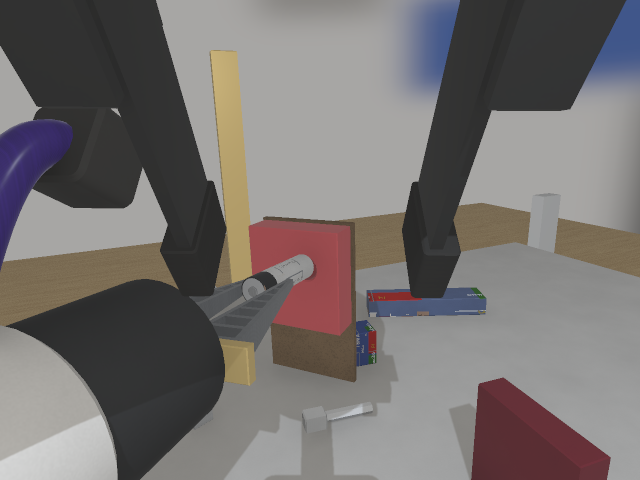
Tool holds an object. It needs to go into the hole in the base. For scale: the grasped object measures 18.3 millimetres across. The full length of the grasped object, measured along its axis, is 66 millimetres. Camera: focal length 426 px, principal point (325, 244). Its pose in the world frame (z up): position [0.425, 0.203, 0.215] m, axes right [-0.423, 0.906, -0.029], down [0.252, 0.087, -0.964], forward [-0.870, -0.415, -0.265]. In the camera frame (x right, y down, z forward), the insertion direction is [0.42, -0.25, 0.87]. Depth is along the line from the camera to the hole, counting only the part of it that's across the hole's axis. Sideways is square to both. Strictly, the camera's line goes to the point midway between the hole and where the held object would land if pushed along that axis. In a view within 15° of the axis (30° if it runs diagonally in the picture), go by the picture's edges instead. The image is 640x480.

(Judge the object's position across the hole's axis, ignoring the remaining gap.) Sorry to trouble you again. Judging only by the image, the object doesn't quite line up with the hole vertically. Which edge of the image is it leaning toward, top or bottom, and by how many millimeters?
Top, 2.7 mm
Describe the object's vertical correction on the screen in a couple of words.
Move it down
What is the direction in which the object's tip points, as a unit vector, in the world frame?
[-1.00, -0.01, -0.06]
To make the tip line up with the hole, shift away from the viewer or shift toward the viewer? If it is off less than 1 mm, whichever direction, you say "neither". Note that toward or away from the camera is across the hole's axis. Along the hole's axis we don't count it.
Away
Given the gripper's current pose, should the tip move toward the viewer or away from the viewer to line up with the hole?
Away
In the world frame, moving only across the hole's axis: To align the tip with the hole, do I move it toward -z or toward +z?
-z
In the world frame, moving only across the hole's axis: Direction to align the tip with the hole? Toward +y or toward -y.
-y
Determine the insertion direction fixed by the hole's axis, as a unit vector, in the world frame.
[-1.00, 0.00, 0.00]
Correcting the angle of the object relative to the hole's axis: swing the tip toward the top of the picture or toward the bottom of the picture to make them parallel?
Up
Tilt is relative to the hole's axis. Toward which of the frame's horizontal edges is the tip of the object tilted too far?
Toward the bottom edge
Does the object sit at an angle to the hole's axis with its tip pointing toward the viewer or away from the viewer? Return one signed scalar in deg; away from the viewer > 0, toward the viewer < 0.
2
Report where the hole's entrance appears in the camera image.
(304, 269)
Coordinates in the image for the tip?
(303, 266)
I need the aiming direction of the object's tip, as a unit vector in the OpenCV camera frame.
[0.42, -0.19, 0.89]
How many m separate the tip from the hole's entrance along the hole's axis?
0.0118 m
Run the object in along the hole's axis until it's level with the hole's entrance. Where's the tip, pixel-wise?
(310, 261)
